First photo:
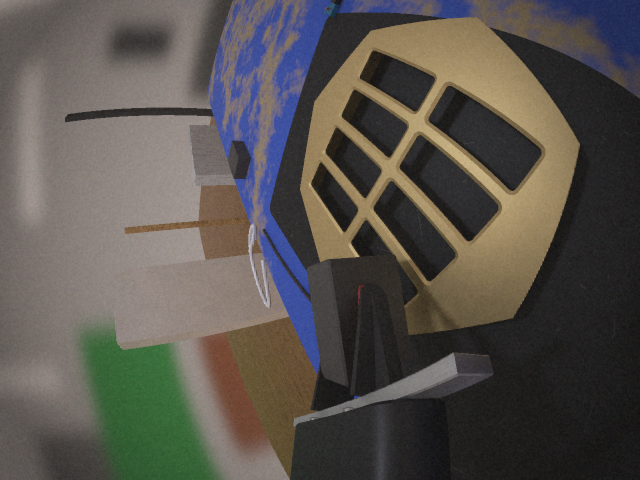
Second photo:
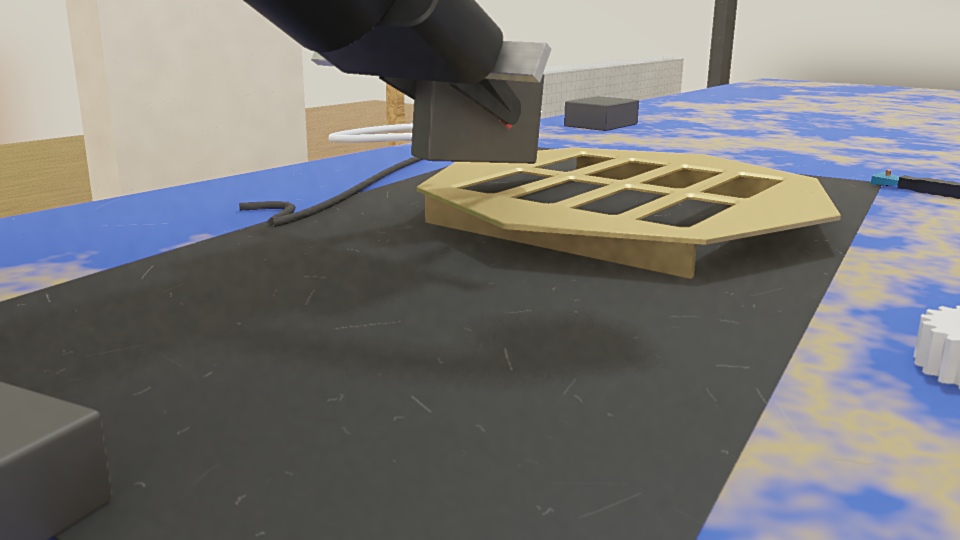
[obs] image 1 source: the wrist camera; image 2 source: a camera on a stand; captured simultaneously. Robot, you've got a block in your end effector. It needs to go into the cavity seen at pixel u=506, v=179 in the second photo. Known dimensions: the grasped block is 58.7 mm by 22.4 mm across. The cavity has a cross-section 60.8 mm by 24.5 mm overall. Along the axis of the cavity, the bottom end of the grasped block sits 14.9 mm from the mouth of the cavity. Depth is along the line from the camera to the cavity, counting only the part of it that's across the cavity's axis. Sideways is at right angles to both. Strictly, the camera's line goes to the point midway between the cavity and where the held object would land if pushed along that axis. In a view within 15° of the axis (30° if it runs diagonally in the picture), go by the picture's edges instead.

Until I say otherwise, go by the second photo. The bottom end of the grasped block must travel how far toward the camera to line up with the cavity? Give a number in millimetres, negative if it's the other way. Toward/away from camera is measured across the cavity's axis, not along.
-25.0

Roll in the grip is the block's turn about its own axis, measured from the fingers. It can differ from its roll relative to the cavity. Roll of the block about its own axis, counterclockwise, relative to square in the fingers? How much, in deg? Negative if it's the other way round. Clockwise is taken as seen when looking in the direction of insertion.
-27

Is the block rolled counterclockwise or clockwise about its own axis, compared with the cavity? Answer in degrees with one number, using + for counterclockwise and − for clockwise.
-27

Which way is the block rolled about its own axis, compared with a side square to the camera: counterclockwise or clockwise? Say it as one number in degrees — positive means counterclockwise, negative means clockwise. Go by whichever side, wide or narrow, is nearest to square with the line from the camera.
26

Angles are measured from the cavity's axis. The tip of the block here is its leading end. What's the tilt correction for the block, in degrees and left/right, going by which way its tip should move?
4° right

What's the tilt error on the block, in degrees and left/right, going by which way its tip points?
4° left

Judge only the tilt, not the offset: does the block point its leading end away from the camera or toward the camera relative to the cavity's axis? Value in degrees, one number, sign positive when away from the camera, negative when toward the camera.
-5

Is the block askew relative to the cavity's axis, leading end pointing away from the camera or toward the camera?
Toward

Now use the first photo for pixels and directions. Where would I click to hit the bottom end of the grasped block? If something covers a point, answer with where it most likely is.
[391, 308]

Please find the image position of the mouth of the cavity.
[380, 265]

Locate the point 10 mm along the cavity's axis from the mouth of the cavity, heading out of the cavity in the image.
[369, 267]

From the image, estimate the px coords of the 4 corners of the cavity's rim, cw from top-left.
[364, 218], [418, 292], [394, 313], [348, 242]

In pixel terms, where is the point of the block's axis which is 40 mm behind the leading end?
[331, 323]

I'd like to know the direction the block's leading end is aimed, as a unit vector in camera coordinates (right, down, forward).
[0.86, -0.01, 0.50]

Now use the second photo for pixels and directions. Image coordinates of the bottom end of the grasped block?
[474, 159]

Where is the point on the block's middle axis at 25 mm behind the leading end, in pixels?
[478, 107]

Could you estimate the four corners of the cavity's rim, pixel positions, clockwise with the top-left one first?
[451, 186], [520, 168], [557, 173], [491, 193]

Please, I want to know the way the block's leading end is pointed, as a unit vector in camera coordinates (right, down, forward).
[-0.08, 0.97, 0.23]

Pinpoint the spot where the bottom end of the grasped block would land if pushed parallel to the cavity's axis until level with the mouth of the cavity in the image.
[473, 189]

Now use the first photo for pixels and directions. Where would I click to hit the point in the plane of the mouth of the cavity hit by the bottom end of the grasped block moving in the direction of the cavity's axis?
[406, 301]

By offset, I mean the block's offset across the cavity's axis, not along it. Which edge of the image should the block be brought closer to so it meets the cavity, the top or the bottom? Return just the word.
top
